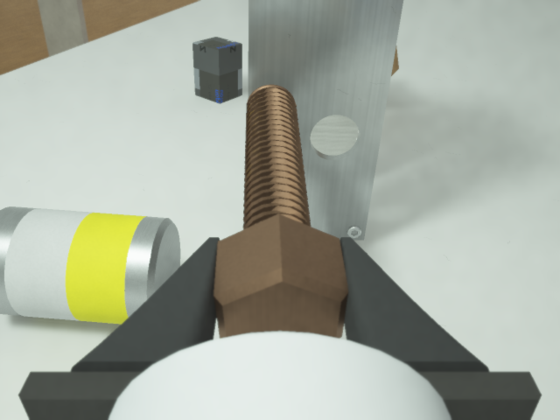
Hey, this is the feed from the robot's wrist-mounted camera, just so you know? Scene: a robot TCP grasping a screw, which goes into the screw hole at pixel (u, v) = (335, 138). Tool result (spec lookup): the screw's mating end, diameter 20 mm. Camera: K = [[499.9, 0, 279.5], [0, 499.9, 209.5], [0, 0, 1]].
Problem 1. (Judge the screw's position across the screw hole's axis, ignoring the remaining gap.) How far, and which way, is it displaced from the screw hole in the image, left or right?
24.6 mm left

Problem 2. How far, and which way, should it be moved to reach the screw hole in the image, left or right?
24.6 mm right

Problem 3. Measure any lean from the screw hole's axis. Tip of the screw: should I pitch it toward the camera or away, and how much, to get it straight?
Away, 9°

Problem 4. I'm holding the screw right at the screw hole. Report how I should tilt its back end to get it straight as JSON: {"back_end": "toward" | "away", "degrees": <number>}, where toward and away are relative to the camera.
{"back_end": "toward", "degrees": 9}

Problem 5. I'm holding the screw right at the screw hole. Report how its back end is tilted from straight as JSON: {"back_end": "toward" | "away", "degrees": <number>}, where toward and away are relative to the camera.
{"back_end": "away", "degrees": 9}

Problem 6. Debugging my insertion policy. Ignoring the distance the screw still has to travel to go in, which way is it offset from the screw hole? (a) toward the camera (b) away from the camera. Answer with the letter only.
a

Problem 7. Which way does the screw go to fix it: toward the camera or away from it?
Away from the camera, 20.6 mm.

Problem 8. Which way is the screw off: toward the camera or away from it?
Toward the camera, 20.6 mm.
